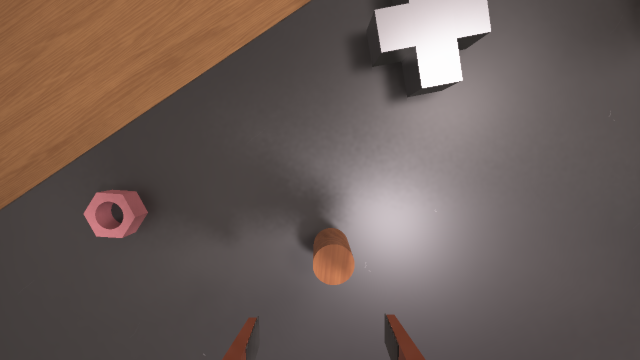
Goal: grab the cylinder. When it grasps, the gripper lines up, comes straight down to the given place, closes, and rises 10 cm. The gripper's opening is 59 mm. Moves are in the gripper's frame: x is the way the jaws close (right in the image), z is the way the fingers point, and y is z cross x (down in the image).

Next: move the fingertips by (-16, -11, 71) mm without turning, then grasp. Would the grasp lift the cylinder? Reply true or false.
false
